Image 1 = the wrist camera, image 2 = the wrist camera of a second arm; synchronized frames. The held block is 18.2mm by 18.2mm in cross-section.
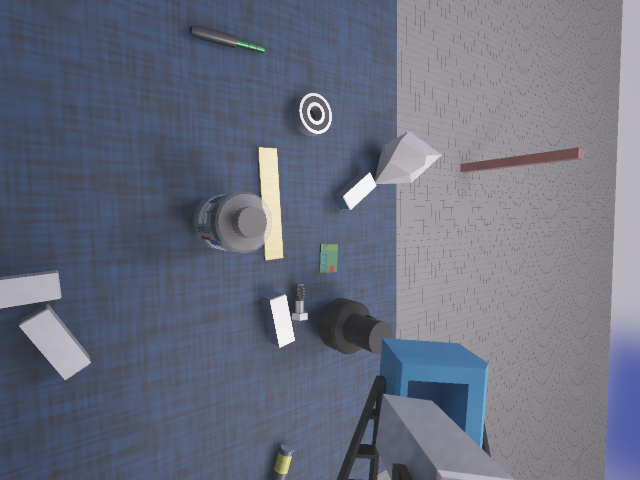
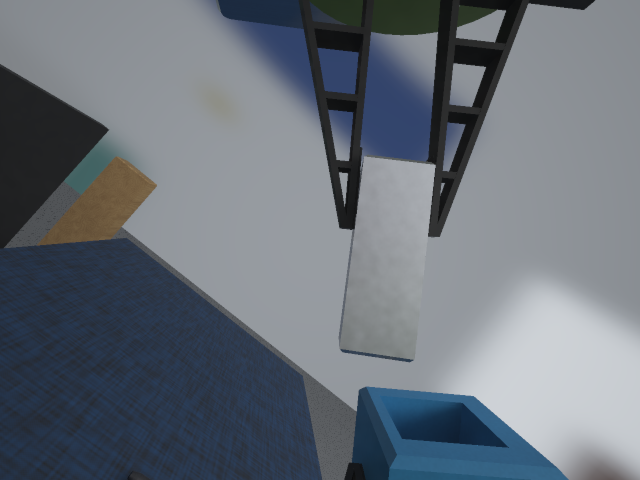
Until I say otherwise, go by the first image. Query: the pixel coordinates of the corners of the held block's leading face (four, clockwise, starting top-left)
(384, 395), (428, 402), (422, 448), (377, 442)
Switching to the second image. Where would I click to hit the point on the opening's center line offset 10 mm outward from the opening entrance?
(439, 379)
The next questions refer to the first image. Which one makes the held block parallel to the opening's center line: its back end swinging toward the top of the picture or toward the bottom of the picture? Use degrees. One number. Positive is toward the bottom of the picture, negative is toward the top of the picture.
+4
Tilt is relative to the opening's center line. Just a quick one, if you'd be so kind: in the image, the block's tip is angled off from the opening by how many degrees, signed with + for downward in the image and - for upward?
+4°
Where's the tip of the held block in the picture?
(403, 422)
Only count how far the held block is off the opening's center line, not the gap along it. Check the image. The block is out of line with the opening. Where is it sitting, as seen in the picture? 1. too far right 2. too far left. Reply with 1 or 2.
2
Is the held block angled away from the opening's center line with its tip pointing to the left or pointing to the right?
Left
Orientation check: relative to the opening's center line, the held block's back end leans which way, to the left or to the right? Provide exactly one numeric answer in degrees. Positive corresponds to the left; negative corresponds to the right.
-2
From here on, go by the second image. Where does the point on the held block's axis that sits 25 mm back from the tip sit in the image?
(383, 257)
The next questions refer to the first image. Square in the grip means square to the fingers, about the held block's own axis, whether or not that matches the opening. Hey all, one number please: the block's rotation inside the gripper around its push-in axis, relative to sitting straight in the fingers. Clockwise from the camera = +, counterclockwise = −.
5°
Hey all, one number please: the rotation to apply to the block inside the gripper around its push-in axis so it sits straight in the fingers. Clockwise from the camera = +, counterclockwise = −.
-5°
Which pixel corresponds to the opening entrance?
(436, 413)
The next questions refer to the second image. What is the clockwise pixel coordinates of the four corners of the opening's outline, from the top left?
(379, 395), (462, 402), (509, 447), (401, 438)
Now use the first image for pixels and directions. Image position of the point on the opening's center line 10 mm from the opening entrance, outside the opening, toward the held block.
(445, 425)
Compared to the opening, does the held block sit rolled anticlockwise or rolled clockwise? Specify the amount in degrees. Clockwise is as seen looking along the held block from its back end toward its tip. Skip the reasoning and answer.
5 degrees clockwise
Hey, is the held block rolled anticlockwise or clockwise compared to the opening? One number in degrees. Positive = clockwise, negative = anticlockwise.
+5
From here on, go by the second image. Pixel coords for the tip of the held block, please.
(372, 350)
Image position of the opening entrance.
(436, 418)
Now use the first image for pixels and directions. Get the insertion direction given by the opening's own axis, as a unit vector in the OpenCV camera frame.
[-0.04, 0.00, 1.00]
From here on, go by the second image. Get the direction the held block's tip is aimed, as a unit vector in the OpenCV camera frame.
[-0.14, 0.99, -0.10]
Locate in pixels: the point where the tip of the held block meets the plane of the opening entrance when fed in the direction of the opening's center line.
(366, 408)
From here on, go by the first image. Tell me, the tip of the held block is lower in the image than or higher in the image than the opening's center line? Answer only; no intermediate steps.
Higher
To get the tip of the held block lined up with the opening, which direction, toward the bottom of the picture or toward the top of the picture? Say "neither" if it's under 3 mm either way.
Down
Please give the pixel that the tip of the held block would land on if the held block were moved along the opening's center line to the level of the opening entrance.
(393, 403)
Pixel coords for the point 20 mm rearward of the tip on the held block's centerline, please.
(423, 450)
